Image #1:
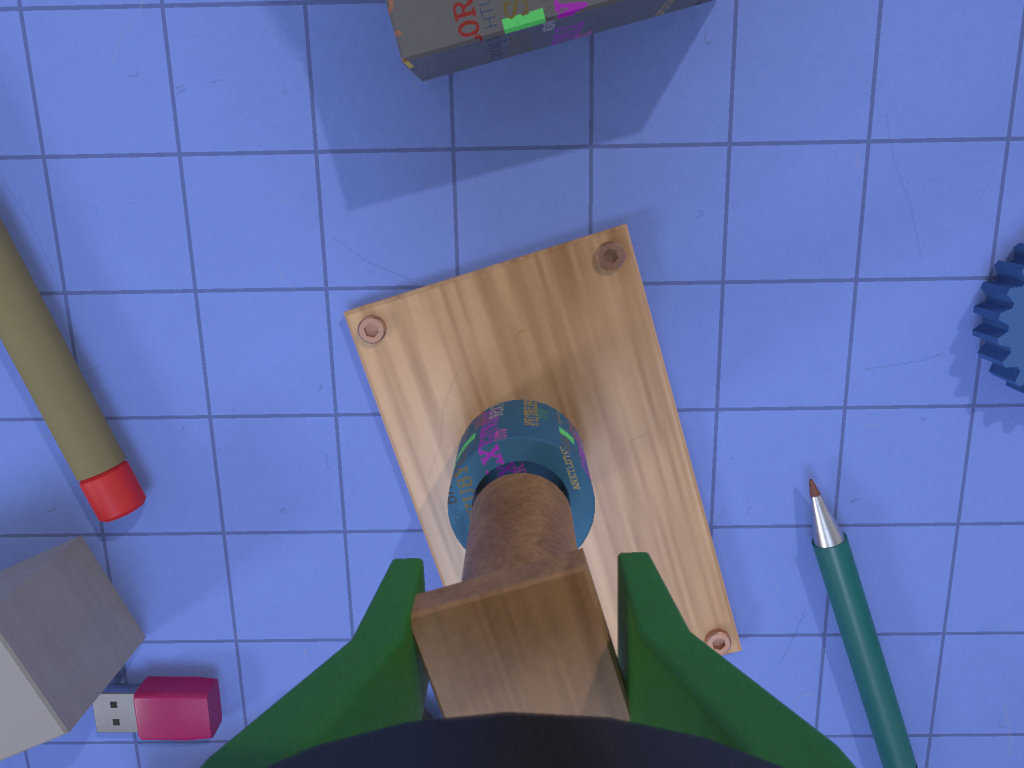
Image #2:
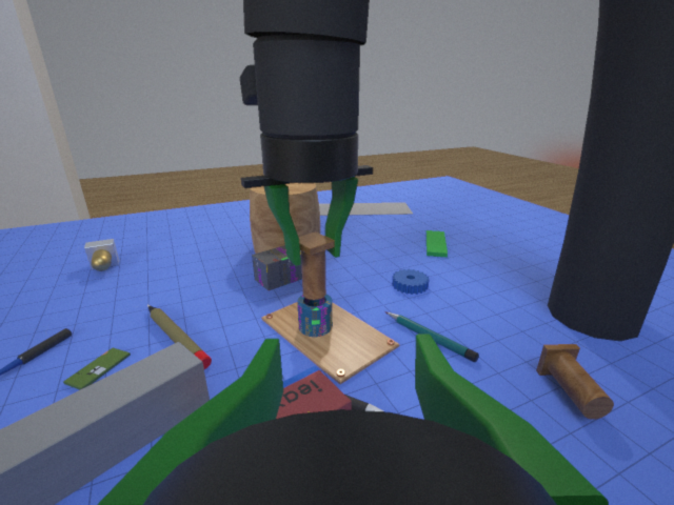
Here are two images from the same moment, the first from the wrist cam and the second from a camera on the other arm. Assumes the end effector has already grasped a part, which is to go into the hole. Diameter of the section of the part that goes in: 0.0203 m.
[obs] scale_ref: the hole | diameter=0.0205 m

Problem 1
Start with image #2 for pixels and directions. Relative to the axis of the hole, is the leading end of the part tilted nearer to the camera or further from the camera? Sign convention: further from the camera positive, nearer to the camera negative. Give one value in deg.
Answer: 0
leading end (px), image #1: [521, 520]
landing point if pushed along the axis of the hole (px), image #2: [314, 300]
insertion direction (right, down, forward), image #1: [0.01, -0.25, 0.97]
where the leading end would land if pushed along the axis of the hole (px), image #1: [521, 507]
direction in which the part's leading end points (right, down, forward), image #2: [-0.01, 0.91, 0.42]
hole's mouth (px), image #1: [521, 507]
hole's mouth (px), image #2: [314, 300]
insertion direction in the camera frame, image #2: [-0.01, 0.91, 0.42]
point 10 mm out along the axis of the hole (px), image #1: [521, 527]
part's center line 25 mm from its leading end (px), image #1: [521, 582]
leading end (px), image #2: [314, 293]
